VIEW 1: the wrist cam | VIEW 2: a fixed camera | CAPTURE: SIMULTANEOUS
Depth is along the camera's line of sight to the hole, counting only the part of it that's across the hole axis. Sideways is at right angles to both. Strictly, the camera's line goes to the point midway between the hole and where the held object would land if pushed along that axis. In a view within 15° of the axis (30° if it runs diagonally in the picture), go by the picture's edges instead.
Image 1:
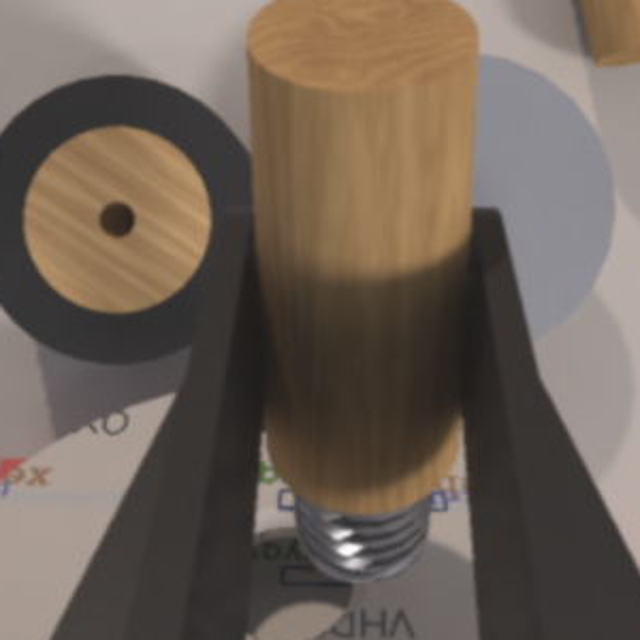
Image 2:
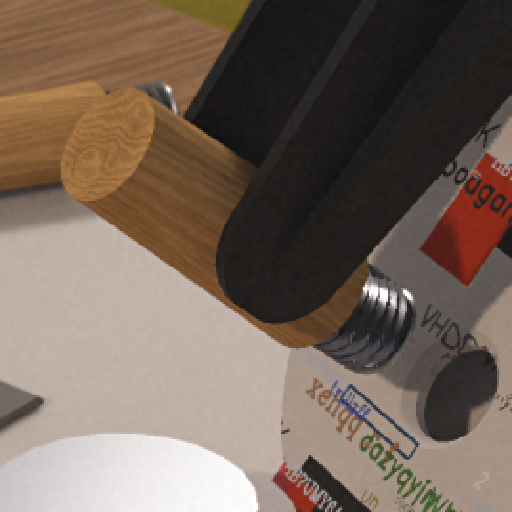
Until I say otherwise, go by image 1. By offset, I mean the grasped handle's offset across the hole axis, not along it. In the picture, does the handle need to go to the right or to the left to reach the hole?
It needs to go to the left.
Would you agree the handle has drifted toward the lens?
Yes
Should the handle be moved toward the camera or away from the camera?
away from the camera
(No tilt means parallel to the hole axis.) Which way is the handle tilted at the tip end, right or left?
Right
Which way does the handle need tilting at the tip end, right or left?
Left
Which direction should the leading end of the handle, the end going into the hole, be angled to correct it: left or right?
left
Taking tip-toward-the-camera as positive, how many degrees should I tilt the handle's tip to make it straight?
3 degrees
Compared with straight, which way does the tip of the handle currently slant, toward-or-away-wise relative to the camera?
Away from the camera
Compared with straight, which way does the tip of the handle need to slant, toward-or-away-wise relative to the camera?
Toward the camera
